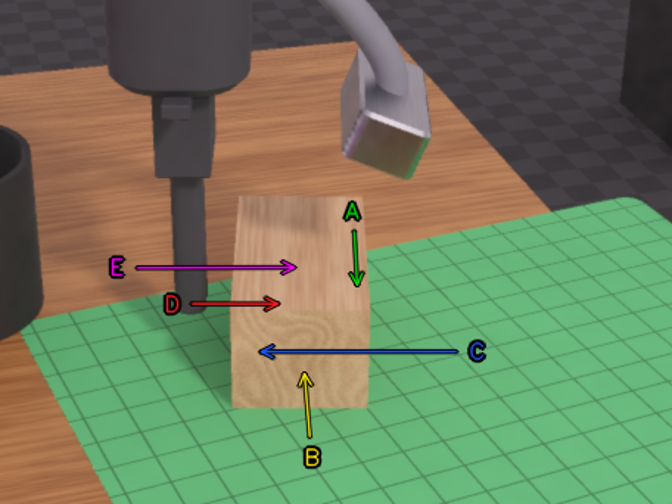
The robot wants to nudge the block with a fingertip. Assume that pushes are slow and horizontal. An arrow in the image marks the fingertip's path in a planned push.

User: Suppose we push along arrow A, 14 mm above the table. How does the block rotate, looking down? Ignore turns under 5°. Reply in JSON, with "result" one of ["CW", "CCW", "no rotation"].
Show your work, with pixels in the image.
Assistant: The push goes from (354, 231) to (357, 284).
In the image, it goes mostly down.
The center of mass is at (300, 297). Projected to the push's height, it's at (300, 317).
The push's line passes right of the center of mass.
Pushing down, right of the center of mass, turns it clockwise.
Answer: {"result": "CW"}
